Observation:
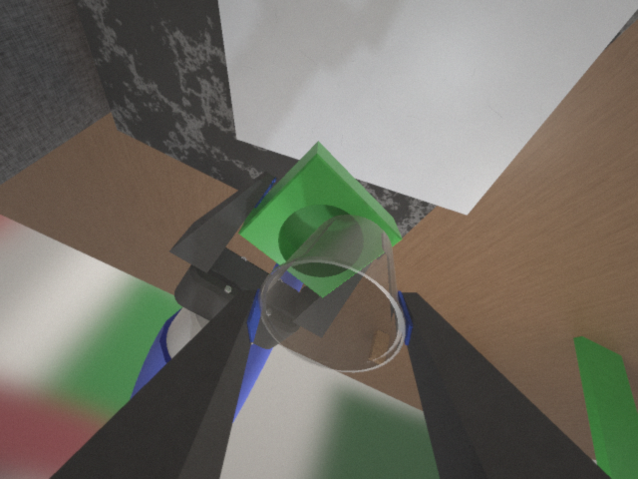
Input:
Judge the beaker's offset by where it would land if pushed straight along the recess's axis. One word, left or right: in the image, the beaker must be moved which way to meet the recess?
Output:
left
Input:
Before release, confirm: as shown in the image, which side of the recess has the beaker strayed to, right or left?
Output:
Right
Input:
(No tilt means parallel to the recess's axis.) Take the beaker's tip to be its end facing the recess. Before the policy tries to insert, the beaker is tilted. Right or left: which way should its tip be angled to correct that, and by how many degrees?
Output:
Left, 15 degrees
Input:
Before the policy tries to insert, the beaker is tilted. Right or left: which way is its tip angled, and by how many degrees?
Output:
Right, 15 degrees
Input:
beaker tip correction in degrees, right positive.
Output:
-15
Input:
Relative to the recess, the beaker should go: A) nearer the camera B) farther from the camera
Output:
A
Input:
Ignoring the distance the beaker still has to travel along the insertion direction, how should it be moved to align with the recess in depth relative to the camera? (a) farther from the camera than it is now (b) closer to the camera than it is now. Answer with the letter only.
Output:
b
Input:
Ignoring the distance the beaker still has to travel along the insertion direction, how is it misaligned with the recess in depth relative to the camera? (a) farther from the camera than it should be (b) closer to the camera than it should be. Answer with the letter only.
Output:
a
